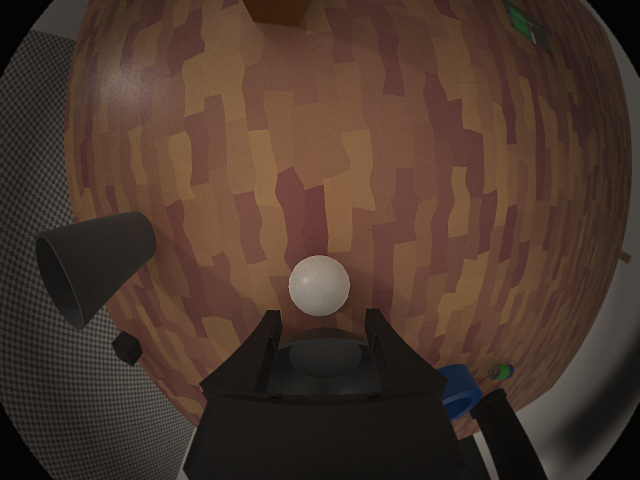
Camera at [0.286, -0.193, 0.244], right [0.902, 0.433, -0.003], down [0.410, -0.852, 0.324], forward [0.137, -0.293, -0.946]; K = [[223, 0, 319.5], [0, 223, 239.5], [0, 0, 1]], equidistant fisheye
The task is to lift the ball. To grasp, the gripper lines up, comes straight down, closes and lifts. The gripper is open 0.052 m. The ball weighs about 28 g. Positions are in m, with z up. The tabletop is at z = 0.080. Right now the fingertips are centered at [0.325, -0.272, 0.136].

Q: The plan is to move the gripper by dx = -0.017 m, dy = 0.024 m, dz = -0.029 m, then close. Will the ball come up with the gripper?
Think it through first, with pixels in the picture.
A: Open fingertips: [277, 257] and [353, 256]
Their height above the table: 0.027 m
Way in: clear.
The fingers overlap it by 0.009 m from their tips.
They only catch its edge, so the first finger pushes it aside.
Answer: No

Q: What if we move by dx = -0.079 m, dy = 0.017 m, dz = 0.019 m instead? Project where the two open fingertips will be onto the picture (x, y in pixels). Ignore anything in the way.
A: [155, 254] and [240, 255]

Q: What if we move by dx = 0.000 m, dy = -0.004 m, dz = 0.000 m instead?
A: [279, 322] and [361, 321]
